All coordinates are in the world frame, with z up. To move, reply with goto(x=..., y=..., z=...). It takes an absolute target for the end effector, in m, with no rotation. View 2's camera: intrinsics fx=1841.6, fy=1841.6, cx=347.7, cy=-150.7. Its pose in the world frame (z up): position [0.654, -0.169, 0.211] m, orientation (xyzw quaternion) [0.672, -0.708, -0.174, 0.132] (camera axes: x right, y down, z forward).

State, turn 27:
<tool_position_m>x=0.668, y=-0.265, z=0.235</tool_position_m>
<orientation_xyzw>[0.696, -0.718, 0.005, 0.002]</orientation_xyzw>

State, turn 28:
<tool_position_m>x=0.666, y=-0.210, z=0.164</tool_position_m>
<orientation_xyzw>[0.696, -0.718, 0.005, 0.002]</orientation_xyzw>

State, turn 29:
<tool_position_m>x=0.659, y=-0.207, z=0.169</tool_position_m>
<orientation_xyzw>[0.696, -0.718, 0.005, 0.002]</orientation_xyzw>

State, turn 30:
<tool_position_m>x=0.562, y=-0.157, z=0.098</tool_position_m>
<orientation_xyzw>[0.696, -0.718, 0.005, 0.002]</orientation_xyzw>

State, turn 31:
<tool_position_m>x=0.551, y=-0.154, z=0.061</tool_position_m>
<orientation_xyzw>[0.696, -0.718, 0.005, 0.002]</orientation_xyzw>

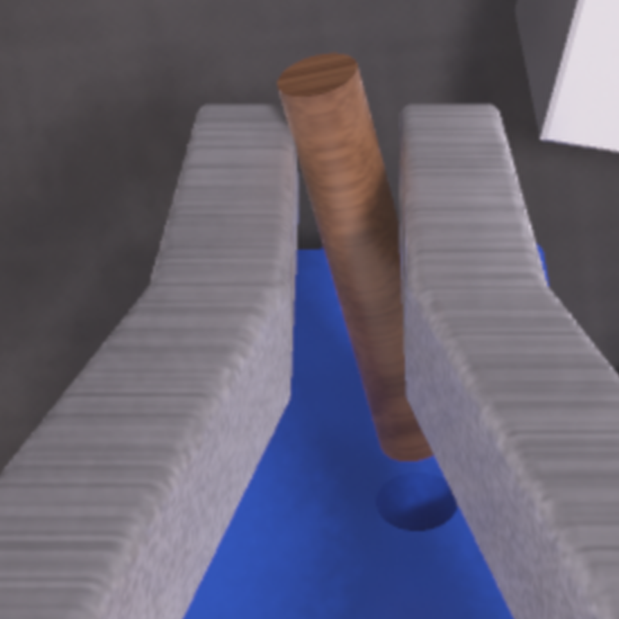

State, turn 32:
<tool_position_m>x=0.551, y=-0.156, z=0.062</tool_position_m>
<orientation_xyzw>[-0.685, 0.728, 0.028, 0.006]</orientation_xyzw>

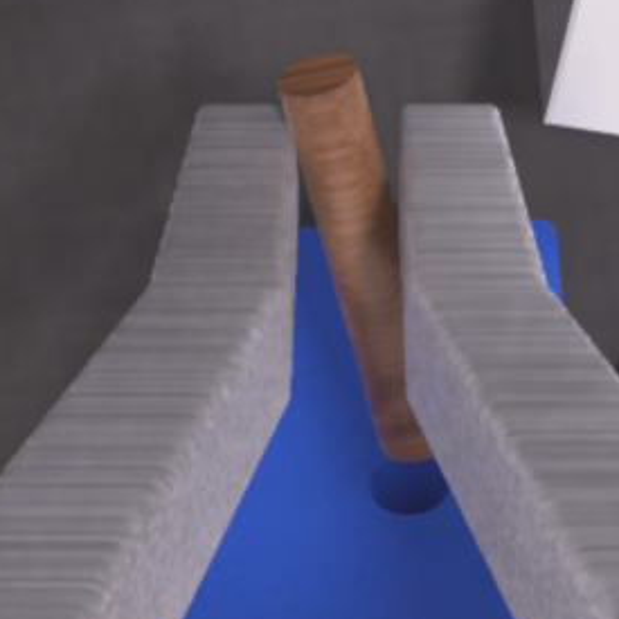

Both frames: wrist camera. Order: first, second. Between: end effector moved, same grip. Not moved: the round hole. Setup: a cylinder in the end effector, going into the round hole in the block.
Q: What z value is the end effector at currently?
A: 0.062 m

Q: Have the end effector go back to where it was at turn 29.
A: goto(x=0.659, y=-0.207, z=0.169)
